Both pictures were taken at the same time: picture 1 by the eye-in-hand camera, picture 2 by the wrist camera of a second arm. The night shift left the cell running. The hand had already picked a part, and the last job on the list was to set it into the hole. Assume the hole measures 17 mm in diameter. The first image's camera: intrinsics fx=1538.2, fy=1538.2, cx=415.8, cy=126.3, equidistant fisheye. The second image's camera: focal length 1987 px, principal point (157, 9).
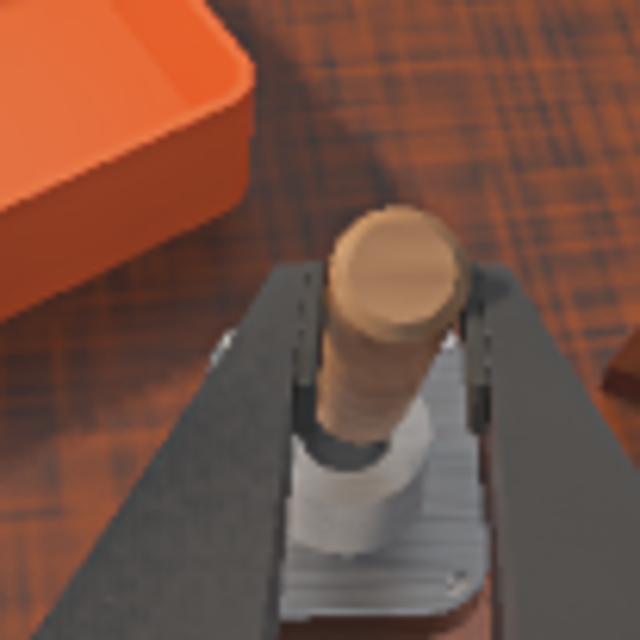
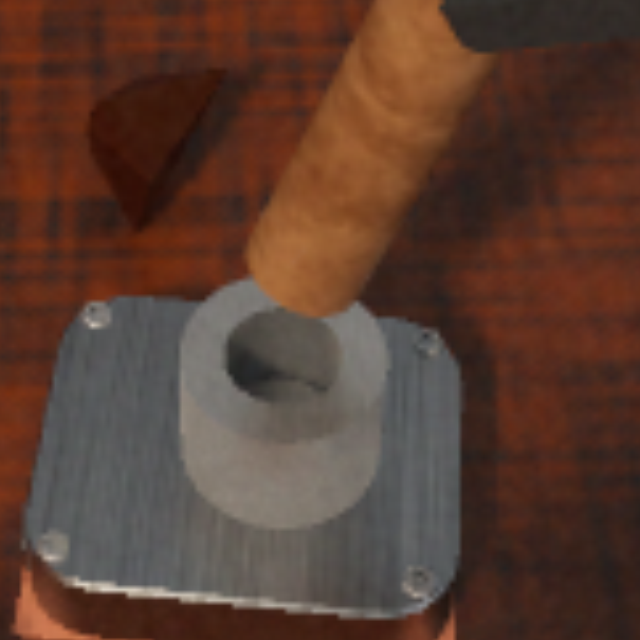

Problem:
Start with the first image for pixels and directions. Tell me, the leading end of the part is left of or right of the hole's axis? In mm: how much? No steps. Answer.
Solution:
Right, 2.3 mm
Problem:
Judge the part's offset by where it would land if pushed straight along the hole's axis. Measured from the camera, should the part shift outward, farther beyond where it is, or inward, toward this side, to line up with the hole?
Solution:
Outward
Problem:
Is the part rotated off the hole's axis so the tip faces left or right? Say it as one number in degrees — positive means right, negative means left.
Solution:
-3
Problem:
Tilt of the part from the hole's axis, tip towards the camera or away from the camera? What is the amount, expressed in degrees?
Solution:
Away, 18 deg
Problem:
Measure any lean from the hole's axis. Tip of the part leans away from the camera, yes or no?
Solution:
Yes
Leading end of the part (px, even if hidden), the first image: (360, 395)
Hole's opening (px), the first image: (346, 430)
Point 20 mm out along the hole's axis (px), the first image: (347, 373)
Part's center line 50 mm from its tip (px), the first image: (383, 326)
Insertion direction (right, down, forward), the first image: [-0.04, 0.64, 0.77]
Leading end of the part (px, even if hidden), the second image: (299, 275)
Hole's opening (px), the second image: (283, 355)
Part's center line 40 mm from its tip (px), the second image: (409, 79)
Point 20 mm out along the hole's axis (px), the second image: (285, 265)
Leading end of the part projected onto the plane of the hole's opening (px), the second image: (296, 343)
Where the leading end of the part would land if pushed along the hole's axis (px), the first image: (359, 438)
